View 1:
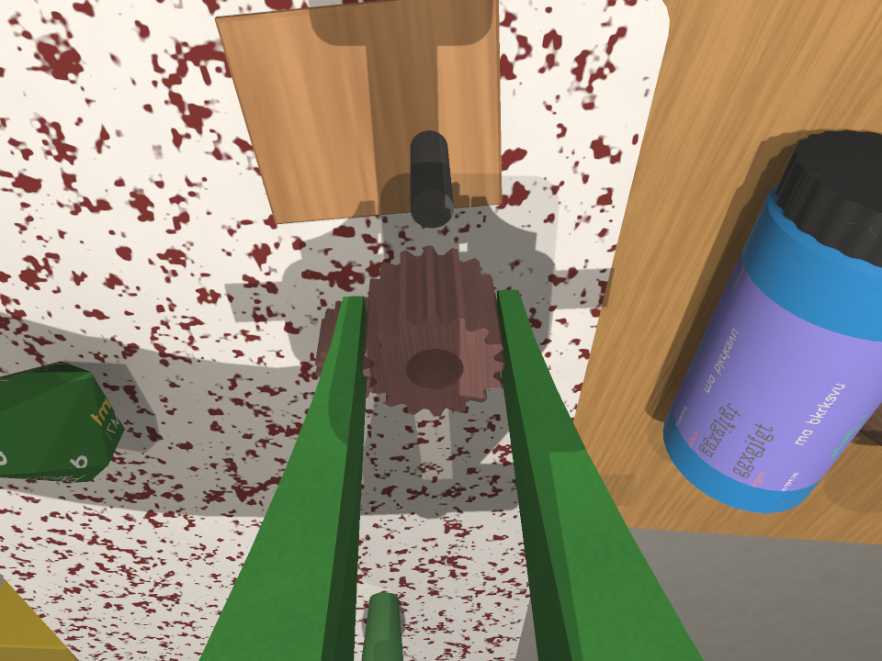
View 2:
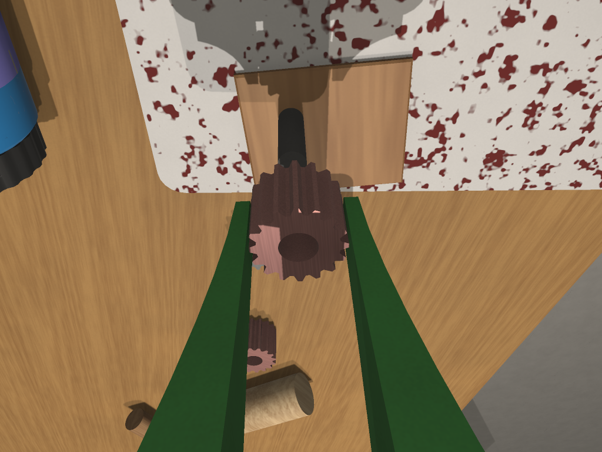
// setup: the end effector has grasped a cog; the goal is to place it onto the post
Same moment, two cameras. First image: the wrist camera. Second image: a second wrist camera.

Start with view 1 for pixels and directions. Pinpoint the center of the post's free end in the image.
(432, 209)

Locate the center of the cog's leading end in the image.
(431, 298)

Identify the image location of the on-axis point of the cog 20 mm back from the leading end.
(434, 368)

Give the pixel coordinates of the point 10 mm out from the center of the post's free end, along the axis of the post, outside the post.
(433, 234)

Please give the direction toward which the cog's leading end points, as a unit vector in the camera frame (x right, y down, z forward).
[-0.03, -0.67, 0.74]

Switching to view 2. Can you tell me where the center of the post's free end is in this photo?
(292, 164)

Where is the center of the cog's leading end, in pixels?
(296, 198)

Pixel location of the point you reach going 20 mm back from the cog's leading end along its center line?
(298, 247)

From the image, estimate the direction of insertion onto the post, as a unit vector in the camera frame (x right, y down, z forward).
[-0.03, -0.67, 0.74]

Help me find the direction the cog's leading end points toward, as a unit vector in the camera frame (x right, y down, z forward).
[-0.03, -0.67, 0.74]

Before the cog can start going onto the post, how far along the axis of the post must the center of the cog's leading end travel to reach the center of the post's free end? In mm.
25.3 mm

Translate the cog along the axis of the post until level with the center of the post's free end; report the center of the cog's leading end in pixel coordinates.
(294, 150)

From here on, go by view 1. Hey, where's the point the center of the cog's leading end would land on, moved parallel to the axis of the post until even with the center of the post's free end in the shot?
(428, 229)

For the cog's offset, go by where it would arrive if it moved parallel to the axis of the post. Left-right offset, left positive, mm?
1.0 mm

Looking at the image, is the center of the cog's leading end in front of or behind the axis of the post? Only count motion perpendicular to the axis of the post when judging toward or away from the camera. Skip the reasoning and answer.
behind

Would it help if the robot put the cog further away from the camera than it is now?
No

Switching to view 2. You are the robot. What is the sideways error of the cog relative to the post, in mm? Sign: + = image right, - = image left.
+0.9 mm

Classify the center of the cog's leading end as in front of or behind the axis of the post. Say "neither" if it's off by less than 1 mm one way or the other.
in front
